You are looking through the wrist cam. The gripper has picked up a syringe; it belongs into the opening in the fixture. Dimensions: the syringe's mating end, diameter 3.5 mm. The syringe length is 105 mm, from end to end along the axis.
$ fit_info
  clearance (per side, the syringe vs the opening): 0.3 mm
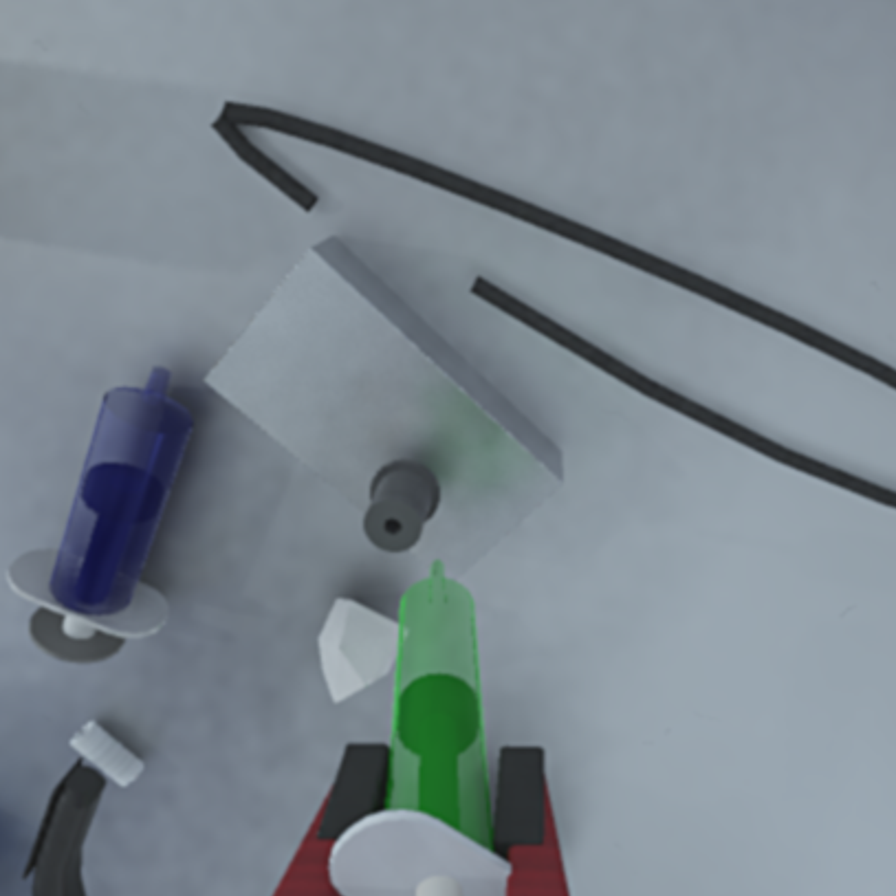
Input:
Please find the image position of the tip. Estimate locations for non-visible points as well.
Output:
[437, 564]

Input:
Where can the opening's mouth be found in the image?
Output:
[392, 526]

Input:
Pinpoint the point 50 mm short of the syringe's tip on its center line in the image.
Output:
[438, 701]

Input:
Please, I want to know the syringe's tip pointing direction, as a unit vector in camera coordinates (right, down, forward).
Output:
[-0.09, -0.46, 0.89]

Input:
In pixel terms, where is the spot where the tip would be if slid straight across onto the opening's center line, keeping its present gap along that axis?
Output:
[390, 530]

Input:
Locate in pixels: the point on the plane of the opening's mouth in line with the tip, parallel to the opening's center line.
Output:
[438, 560]

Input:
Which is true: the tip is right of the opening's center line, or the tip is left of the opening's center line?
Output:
right

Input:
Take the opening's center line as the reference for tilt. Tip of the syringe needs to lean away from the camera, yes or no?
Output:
No

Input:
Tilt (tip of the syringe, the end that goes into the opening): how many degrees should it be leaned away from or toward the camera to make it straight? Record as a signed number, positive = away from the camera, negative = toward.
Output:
-3°

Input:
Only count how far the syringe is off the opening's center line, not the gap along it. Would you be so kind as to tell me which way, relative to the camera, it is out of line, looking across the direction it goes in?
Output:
Away from the camera

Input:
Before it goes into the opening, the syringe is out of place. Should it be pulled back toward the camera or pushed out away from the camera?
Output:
Pulled back
